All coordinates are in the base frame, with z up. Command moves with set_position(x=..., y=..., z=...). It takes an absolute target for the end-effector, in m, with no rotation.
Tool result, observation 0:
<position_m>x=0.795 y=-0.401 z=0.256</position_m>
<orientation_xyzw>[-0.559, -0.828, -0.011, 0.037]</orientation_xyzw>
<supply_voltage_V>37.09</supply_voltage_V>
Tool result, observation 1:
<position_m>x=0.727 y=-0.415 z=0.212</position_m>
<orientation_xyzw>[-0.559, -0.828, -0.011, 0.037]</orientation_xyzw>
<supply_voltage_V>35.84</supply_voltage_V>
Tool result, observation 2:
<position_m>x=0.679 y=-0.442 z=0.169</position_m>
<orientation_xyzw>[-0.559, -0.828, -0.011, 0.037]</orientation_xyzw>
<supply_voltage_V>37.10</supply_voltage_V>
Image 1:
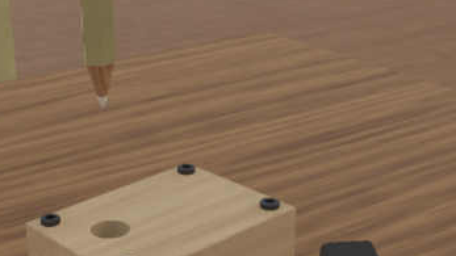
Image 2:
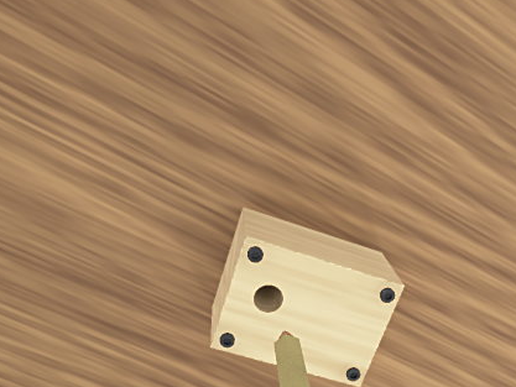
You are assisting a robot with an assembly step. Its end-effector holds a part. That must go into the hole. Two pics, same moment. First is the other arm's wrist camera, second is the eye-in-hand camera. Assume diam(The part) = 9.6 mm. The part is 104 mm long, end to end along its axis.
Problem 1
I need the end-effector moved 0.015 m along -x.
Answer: set_position(x=0.664, y=-0.442, z=0.169)
